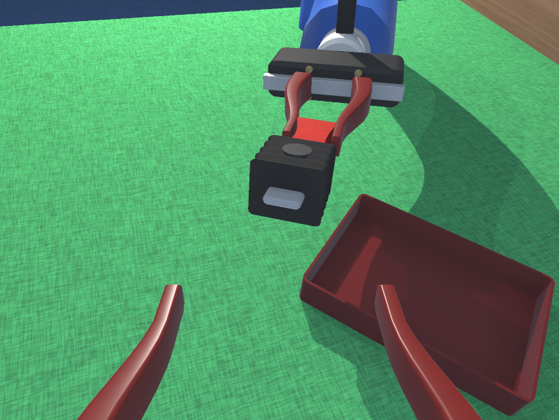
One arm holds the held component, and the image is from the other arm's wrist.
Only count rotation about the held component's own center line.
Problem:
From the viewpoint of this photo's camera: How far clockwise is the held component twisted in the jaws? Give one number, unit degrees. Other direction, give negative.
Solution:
3
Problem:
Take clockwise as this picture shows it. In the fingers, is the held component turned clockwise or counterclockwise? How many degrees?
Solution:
3° clockwise
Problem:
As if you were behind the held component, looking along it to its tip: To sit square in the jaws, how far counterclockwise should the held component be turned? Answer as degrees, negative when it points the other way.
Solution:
-3
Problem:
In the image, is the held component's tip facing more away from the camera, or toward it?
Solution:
toward
